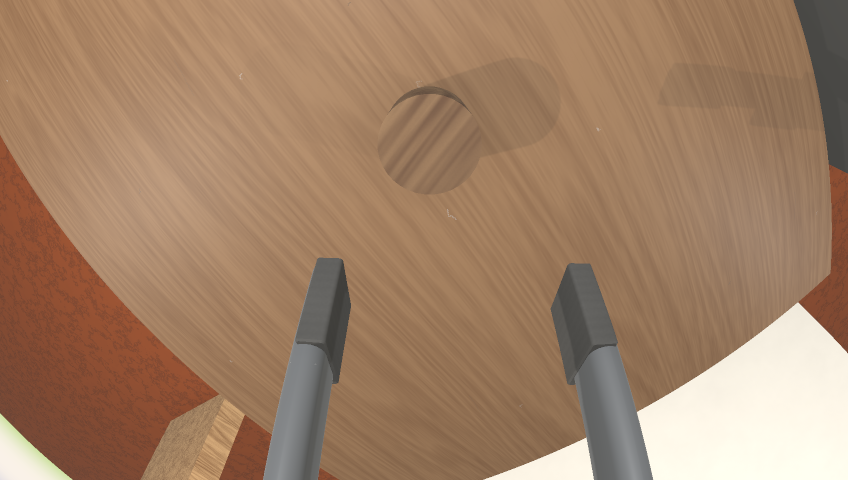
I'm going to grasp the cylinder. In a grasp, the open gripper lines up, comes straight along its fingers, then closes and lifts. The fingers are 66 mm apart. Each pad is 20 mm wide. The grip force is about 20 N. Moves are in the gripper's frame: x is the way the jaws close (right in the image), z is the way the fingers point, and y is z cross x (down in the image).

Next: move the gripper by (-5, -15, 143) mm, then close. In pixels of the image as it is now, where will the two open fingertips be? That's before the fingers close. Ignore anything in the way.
(379, 79) and (493, 83)

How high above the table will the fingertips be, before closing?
12 mm

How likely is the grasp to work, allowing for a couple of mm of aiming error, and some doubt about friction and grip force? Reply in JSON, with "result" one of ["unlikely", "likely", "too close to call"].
{"result": "too close to call"}

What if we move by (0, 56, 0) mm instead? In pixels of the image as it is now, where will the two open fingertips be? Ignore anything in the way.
(364, 372) and (522, 374)

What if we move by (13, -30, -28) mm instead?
(374, 287) and (666, 288)

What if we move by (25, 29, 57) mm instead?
(427, 235) and (564, 238)

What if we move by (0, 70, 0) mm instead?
(368, 387) and (515, 388)

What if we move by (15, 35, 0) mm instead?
(399, 347) and (570, 346)

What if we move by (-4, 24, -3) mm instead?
(344, 335) and (532, 338)

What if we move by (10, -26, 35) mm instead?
(386, 152) and (577, 161)

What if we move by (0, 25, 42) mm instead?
(369, 247) and (522, 251)
